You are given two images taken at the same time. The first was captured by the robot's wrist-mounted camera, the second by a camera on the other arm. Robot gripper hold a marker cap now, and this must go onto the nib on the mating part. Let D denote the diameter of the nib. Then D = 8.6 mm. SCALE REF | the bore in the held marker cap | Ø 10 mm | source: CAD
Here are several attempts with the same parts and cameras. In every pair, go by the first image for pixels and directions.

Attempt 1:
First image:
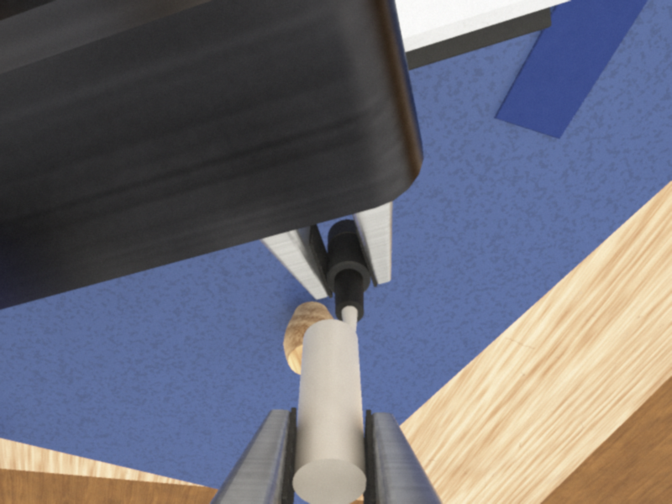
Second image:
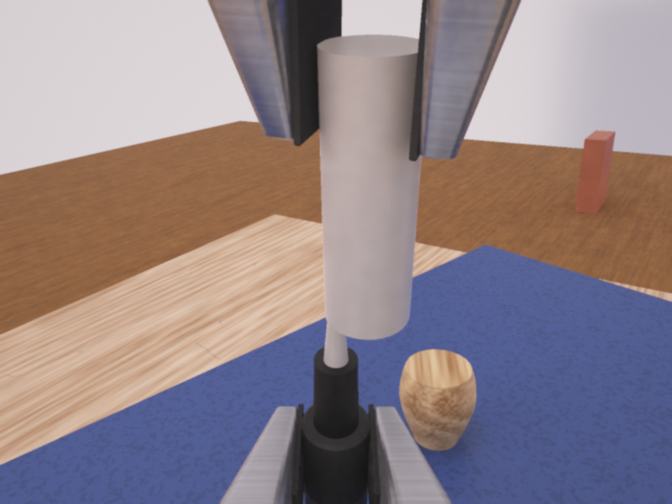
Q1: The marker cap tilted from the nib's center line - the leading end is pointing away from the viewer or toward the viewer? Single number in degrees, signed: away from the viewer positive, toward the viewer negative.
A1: 0

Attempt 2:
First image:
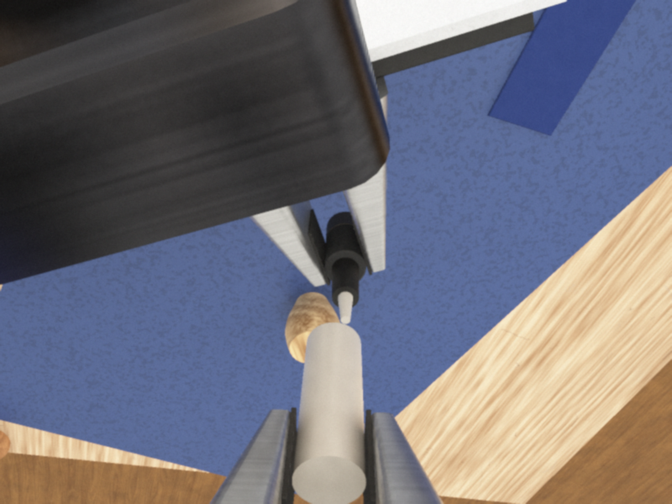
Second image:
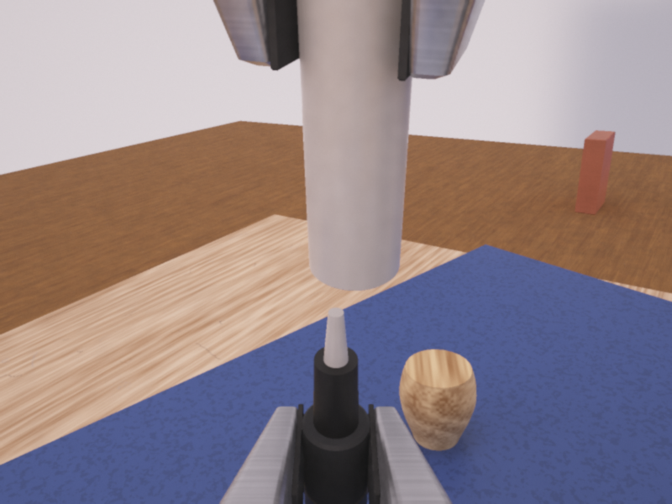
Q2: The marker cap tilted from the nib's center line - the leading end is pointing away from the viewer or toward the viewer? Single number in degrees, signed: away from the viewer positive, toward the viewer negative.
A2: 3
